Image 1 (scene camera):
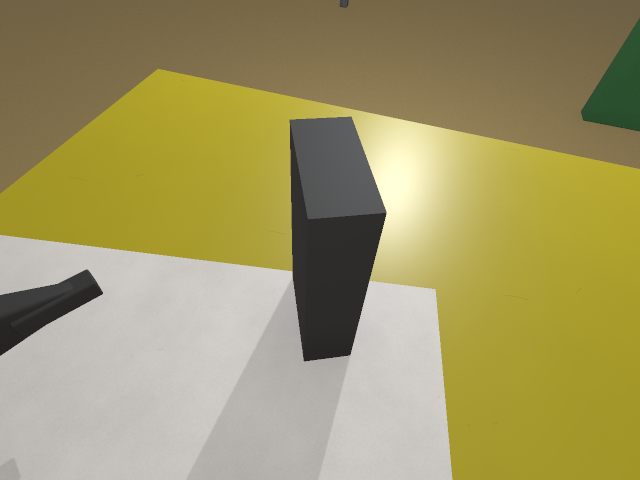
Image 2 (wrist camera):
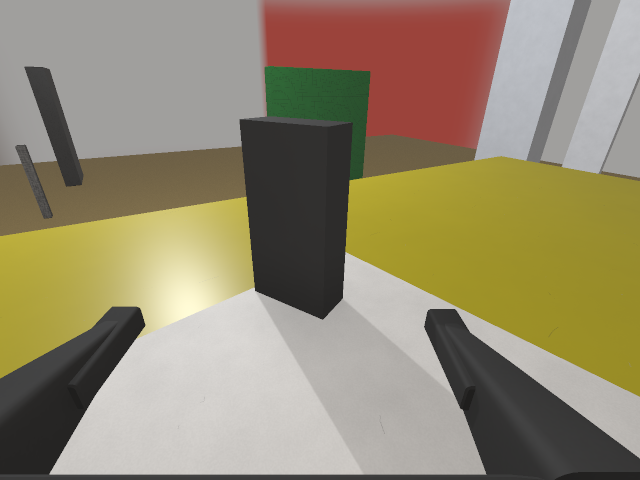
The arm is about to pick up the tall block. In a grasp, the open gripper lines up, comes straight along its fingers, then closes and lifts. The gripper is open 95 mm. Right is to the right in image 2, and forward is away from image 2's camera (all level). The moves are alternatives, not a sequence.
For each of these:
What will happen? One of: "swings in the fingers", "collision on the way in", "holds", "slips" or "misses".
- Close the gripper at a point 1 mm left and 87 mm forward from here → holds
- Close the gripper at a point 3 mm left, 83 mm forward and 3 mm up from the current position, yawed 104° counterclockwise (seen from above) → holds
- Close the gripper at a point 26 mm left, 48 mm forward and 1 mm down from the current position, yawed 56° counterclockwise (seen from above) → collision on the way in
